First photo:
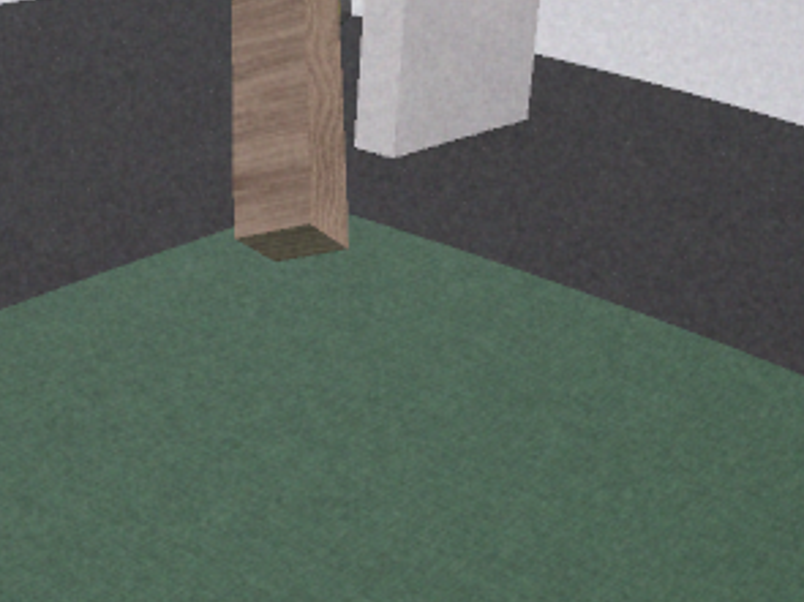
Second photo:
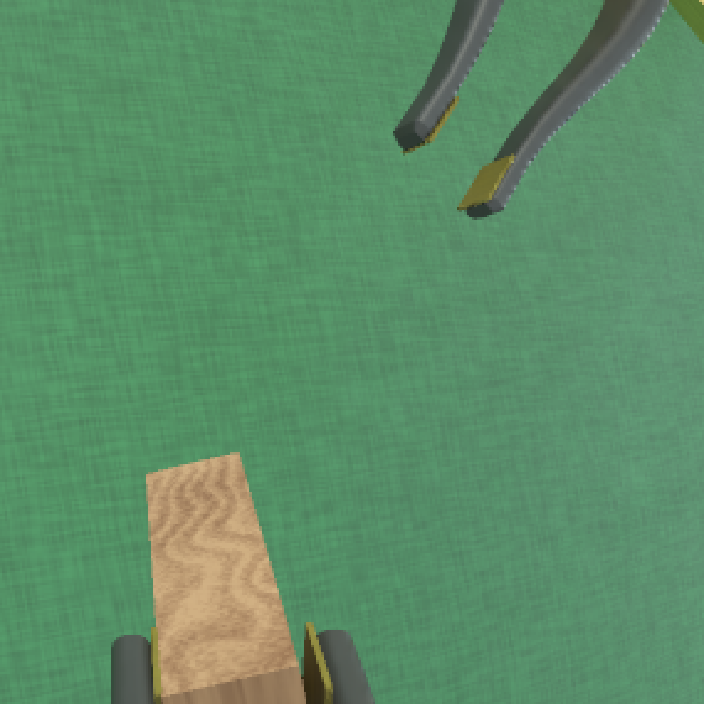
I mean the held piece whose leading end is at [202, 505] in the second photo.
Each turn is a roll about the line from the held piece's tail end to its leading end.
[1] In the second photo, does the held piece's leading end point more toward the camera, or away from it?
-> away
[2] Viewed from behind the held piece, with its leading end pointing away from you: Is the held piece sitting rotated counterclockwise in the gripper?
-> yes
